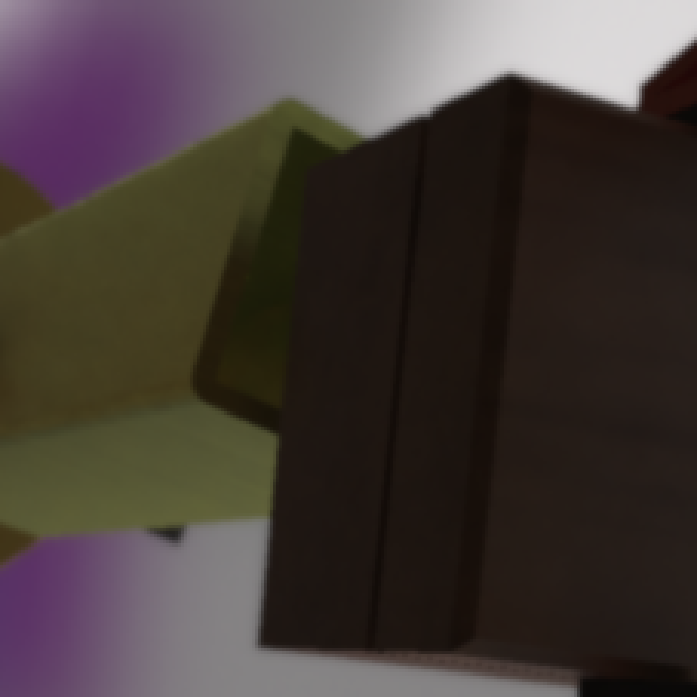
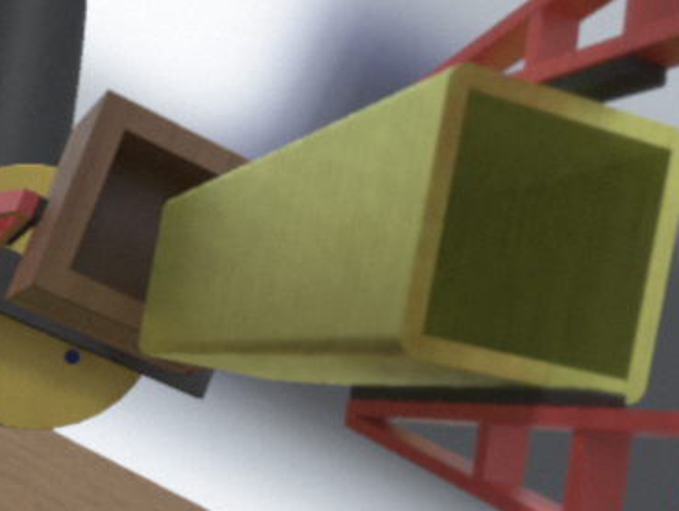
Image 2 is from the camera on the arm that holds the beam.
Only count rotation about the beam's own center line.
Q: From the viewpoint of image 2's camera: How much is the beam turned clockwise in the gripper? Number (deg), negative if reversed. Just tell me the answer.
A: 3
